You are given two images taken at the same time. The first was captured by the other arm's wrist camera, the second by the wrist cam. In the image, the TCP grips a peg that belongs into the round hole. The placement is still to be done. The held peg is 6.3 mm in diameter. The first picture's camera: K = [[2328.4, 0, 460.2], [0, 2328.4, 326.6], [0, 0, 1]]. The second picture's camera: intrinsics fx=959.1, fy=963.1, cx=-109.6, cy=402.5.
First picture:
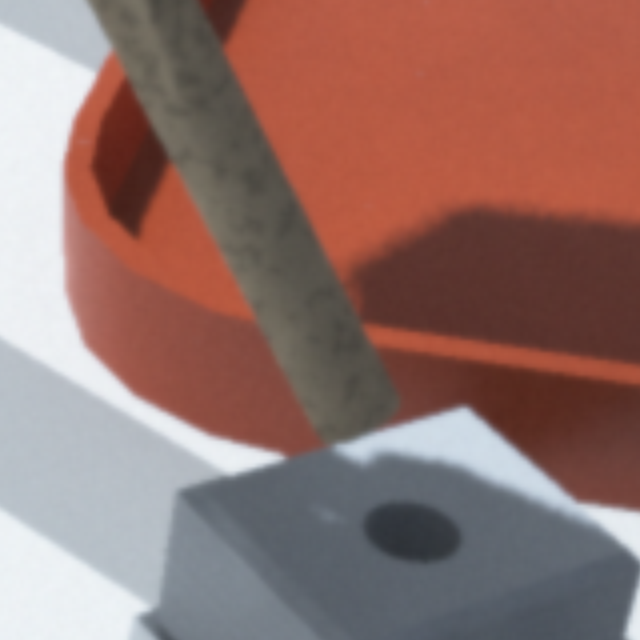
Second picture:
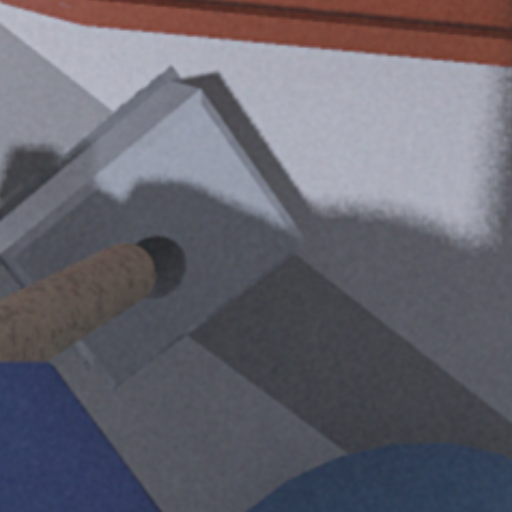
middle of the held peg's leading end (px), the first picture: x=358, y=417
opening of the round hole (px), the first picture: x=412, y=531
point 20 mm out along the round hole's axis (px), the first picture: x=462, y=292
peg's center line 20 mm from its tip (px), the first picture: x=233, y=176
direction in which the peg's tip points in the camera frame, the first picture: [0.39, 0.81, 0.43]
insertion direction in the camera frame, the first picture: [-0.18, 0.84, 0.51]
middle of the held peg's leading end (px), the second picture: x=125, y=273
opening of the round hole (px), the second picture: x=154, y=267
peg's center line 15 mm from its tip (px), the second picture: x=67, y=306
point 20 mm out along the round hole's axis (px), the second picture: x=212, y=323
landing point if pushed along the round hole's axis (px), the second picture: x=108, y=255
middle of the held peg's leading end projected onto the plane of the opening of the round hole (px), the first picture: x=341, y=507

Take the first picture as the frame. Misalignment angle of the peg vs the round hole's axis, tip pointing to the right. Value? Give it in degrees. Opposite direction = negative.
34

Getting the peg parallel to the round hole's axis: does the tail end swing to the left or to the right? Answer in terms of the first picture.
right

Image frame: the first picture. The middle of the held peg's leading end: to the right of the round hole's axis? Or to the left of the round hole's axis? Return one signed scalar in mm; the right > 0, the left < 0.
-5

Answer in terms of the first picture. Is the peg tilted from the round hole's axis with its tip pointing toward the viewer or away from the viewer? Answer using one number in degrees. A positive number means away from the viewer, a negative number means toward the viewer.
0

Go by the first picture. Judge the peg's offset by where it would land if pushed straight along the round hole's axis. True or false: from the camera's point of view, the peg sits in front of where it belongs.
False

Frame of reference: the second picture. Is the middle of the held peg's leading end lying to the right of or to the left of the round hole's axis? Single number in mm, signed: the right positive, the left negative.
-5
